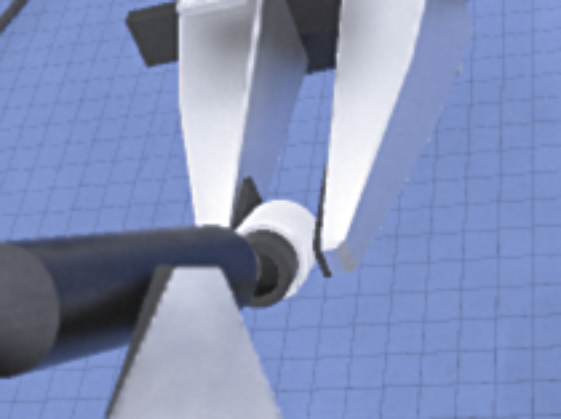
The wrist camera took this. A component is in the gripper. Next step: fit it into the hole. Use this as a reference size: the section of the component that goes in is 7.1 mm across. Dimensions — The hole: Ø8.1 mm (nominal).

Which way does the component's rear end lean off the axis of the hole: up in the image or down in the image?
Up
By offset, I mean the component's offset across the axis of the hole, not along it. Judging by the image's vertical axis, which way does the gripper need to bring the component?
Down
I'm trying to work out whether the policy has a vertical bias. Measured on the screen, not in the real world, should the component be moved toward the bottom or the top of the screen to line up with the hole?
Bottom
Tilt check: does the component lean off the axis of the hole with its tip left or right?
Right
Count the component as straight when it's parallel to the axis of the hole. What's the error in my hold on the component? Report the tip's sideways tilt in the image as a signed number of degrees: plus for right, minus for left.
10°
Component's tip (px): [235, 268]
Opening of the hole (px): [255, 275]
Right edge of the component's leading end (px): [261, 270]
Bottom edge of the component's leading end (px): [233, 296]
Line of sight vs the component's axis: 24 deg
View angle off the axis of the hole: 22 deg
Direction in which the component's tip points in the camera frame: [0.29, -0.01, 0.96]
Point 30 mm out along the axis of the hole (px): [211, 335]
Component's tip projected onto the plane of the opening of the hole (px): [312, 172]
